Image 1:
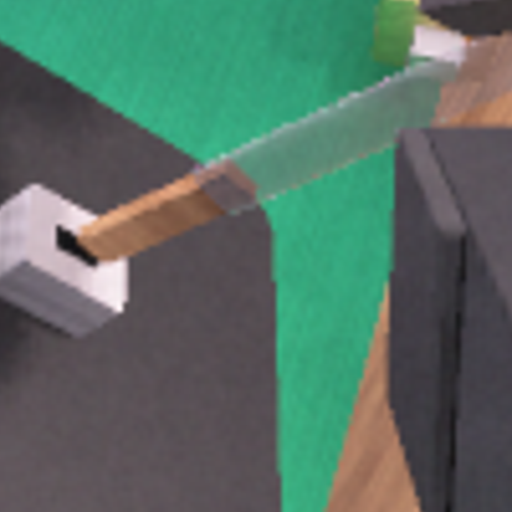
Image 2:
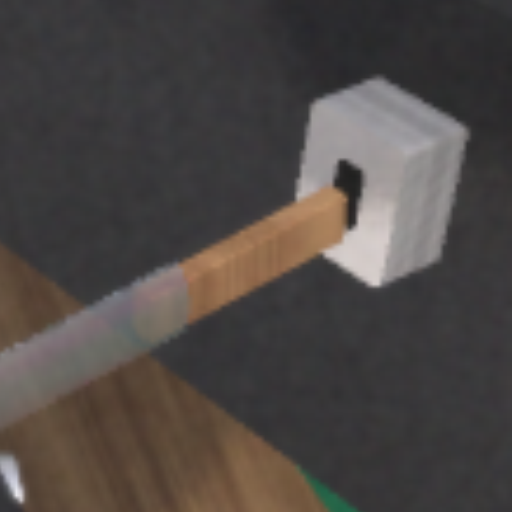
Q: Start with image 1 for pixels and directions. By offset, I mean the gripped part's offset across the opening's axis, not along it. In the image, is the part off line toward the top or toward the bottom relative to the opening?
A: Toward the bottom
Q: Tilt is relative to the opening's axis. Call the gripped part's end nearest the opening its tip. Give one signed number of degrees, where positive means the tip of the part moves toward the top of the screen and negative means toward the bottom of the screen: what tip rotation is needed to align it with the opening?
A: -8
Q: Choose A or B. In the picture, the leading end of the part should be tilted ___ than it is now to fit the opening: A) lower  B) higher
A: A
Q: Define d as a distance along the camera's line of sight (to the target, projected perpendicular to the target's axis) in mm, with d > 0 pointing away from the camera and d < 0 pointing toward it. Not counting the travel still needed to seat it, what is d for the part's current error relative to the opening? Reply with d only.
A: 0.9
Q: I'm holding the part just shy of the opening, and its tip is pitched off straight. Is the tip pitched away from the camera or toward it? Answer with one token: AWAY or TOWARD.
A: TOWARD
